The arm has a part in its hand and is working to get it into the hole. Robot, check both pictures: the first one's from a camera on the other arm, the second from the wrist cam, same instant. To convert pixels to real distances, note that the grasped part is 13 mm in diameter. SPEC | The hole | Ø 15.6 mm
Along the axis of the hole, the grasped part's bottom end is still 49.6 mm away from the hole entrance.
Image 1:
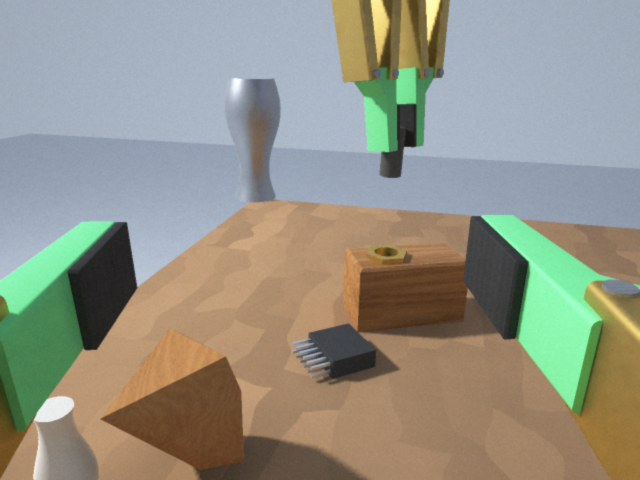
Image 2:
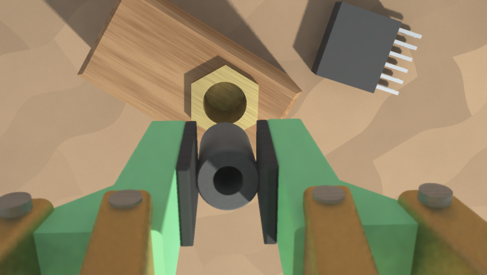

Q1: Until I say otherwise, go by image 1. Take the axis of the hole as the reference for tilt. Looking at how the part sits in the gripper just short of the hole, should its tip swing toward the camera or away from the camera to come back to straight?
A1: Its tip should swing 2.6° toward the camera.
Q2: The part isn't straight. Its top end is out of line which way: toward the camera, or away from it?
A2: toward
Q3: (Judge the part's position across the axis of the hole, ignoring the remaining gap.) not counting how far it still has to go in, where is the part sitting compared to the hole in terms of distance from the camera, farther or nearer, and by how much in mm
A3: farther, 0.8 mm
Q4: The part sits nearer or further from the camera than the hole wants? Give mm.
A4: Further, 0.8 mm.
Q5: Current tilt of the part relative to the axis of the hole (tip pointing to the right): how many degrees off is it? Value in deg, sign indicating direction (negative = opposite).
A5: -1.4
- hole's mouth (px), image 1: [386, 251]
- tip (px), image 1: [390, 175]
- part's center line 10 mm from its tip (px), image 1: [391, 158]
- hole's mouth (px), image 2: [224, 103]
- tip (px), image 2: [225, 146]
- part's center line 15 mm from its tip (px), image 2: [226, 162]
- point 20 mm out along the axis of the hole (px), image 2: [224, 116]
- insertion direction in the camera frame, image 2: [-0.04, -0.28, 0.96]
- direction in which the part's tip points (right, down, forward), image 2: [-0.06, -0.23, 0.97]
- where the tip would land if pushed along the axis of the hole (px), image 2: [224, 107]
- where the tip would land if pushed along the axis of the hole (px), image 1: [385, 251]
